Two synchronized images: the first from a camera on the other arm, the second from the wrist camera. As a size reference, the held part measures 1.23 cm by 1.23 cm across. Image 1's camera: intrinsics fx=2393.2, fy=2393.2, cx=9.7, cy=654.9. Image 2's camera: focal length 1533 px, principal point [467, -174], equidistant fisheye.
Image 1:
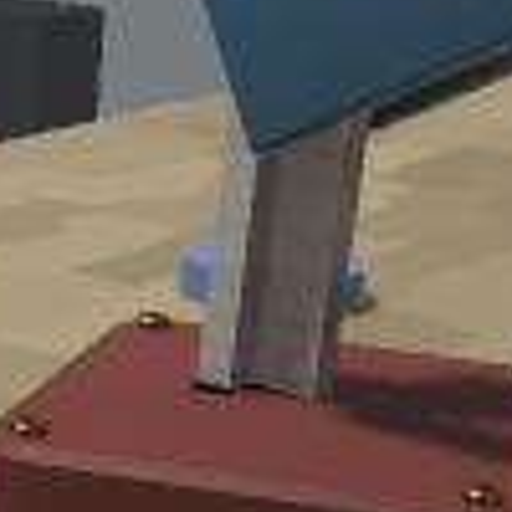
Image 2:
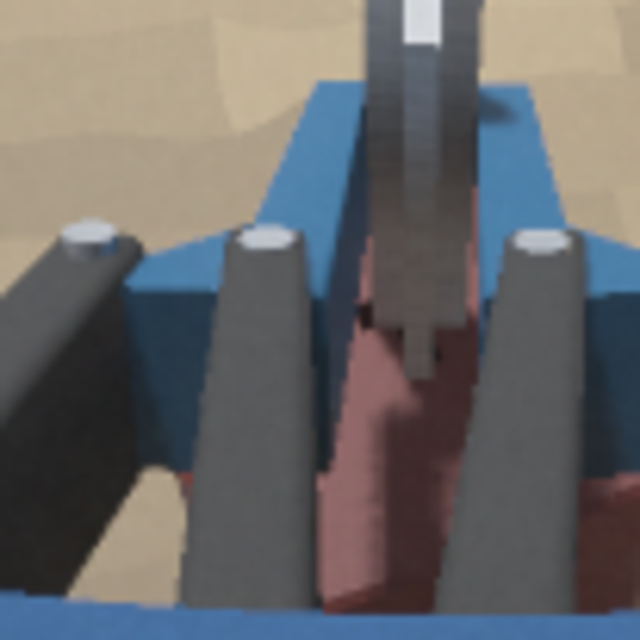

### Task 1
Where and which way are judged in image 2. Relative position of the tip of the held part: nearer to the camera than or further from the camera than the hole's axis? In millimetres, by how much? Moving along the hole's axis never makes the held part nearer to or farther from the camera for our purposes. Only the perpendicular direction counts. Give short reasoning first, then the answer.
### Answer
Image 2: leading end at [418, 337], hole at [411, 327]
Image 1: leading end at [275, 383], hole at [256, 384]
Let g be the gap along the axis, d the offset away from image 2's camera, and s the offset to the right in image 2
s ≈ 0.8 mm
In image 2 it looks -1.5 mm out along the axis: 0.55 g + 0.83 d = -1.5
In image 1 it looks 0.2 mm out along the axis: 0.96 g + 0.14 d + 0.22 s = 0.2
Solving: g = 0.3 mm, d = -2.0 mm
Answer: nearer, 2.0 mm
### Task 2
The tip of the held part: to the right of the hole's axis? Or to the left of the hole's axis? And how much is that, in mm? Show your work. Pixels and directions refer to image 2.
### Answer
Leading end at [418, 337], hole at [411, 327]
Gap along the axis ≈ 0.3 mm
Pushed straight in, it lands at [418, 339]
Its miss has a component of 6.4 px to the right
Scale that way ≈ 7.67 px/mm
Offset = 6.4 / 7.67 = 0.8 mm
Answer: right, 0.8 mm
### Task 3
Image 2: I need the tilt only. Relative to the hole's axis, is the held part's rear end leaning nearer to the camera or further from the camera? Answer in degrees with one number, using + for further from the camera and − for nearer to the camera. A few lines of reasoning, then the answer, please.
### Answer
Leading end at [418, 337]
50 mm back along its center line: [421, 87]
If it were straight, that would be at [411, 80]
The difference has a component of 7.2 px nearer to the camera
At about 6.93 px/mm, that's 7.2 / 6.93 = 1.0 mm
Its rear end leans asin(1.0 / 50) = 1° that way, so its leading end points further from the camera
Answer: -1
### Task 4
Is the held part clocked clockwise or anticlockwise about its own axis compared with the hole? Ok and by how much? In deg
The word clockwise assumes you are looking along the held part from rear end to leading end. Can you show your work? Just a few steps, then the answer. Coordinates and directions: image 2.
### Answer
Across its leading end, its midline runs from [371, 336] to [466, 338]
Matched to the hole, that would run from [374, 352] to [462, 323]
So it's rolled about 23° clockwise
Answer: clockwise, 23°
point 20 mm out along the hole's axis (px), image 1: [274, 201]
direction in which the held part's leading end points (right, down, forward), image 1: [-0.08, 0.92, 0.37]
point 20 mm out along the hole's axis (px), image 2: [408, 236]
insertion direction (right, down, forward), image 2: [-0.01, 0.79, 0.61]
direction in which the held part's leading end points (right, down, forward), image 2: [-0.03, 0.78, 0.63]
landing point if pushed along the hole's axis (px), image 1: [275, 386]
